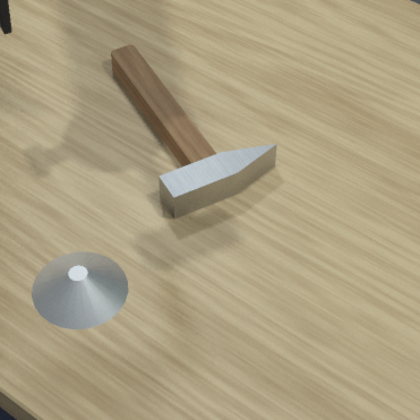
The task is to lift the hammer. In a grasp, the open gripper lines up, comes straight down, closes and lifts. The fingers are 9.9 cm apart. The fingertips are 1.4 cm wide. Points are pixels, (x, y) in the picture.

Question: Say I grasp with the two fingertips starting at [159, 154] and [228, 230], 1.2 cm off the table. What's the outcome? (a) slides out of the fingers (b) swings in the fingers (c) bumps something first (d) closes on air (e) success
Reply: e
